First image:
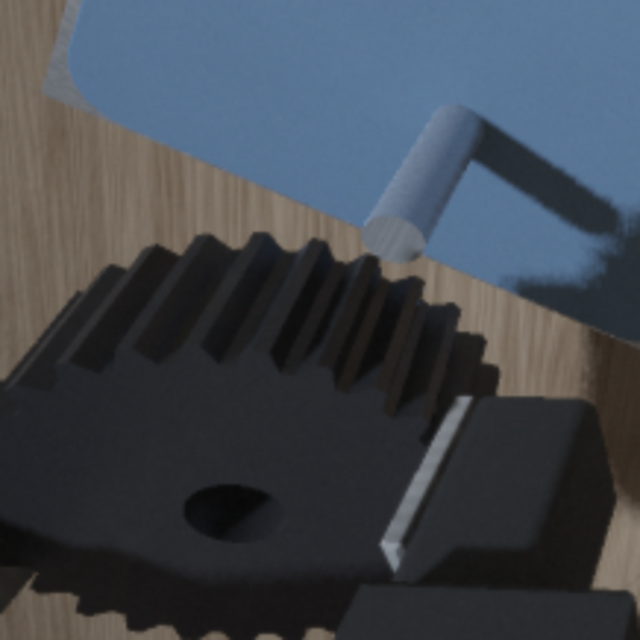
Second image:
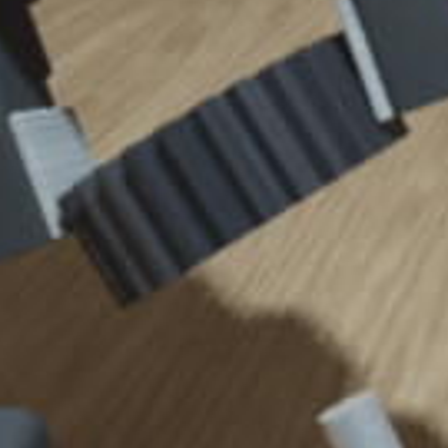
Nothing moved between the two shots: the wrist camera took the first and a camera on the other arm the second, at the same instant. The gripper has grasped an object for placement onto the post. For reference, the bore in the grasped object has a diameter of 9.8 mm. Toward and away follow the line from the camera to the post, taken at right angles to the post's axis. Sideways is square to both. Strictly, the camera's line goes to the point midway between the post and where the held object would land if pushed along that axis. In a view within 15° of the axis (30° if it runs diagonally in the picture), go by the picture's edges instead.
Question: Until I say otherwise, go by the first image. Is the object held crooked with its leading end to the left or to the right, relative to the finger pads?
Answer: left
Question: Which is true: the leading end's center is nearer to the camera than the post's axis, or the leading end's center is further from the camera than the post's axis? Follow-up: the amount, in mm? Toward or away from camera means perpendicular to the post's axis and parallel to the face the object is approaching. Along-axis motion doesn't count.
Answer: further, 1.3 mm
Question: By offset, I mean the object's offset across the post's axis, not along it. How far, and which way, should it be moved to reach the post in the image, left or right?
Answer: 1.5 mm right
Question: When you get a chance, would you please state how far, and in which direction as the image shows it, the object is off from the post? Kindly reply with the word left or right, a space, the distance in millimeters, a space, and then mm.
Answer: left 1.5 mm
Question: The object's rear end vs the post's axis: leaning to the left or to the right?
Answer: right
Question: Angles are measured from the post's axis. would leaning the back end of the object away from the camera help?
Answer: yes
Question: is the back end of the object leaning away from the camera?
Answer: no
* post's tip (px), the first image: (393, 240)
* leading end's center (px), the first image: (291, 391)
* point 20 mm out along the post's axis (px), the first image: (339, 333)
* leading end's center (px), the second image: (270, 219)
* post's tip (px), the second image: (346, 405)
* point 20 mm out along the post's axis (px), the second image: (287, 285)
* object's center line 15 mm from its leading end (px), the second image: (216, 133)
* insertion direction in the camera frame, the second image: [0.43, 0.90, 0.03]
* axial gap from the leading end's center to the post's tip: 30.0 mm
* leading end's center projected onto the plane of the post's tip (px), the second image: (358, 399)
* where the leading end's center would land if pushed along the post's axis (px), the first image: (380, 241)
